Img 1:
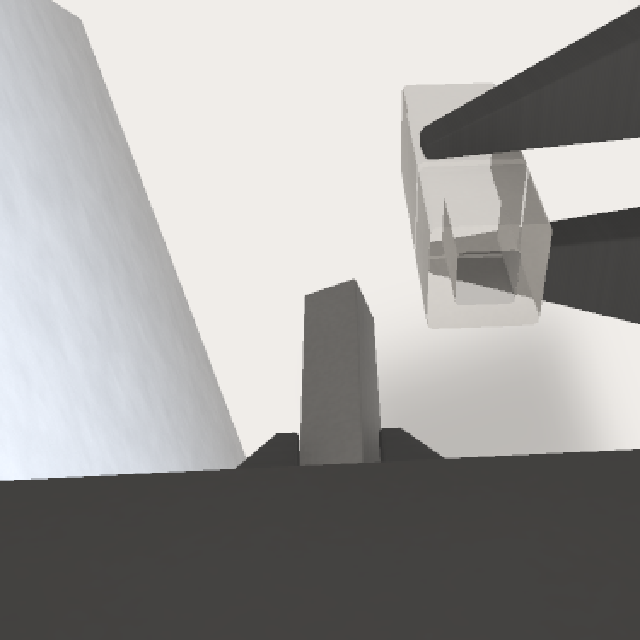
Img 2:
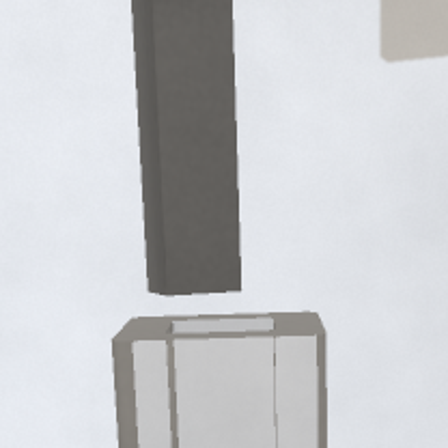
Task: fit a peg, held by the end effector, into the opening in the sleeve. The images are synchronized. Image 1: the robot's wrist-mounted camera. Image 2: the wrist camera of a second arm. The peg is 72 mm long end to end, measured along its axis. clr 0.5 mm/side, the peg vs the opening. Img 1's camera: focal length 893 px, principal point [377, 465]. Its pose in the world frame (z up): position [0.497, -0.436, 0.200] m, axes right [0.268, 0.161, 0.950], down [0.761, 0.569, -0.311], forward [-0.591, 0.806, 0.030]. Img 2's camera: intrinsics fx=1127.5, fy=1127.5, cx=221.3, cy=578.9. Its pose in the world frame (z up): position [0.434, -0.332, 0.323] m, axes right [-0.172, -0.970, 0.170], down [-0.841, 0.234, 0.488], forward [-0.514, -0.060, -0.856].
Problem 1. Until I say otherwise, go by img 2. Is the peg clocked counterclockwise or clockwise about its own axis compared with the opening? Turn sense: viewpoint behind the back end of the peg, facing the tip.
Counterclockwise
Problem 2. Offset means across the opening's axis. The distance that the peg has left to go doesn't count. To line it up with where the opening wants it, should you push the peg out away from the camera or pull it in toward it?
Pull in
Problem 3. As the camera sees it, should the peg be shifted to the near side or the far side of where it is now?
the near side
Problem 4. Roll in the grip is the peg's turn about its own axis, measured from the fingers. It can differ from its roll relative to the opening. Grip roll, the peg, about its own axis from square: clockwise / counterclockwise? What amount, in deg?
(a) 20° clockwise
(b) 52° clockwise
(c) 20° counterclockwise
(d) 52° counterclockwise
c
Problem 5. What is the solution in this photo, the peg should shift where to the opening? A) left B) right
B
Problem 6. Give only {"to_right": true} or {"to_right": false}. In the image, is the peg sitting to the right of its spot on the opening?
{"to_right": false}
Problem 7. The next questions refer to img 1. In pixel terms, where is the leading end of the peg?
[339, 308]
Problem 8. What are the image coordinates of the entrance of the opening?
[487, 278]
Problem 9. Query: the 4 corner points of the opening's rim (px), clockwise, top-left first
[458, 252], [521, 250], [514, 303], [454, 305]
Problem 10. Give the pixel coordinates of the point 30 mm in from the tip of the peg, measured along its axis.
[342, 447]
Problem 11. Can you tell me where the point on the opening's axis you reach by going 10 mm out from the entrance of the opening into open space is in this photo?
[497, 317]
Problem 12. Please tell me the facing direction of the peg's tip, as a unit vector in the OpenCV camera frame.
[-0.04, -0.70, 0.71]
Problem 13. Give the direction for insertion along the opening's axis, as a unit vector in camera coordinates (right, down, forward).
[-0.06, -0.70, 0.71]
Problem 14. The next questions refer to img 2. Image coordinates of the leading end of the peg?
[193, 291]
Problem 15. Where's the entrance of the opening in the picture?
[221, 325]
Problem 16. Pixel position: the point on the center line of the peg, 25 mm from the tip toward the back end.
[182, 29]
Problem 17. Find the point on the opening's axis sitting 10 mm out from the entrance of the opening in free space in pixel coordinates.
[217, 204]
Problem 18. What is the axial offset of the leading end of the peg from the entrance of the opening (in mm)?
1.0 mm
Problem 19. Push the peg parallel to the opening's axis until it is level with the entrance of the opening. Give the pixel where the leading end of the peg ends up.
[194, 301]
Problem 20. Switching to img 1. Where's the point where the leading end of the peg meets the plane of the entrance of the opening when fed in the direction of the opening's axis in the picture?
[339, 304]
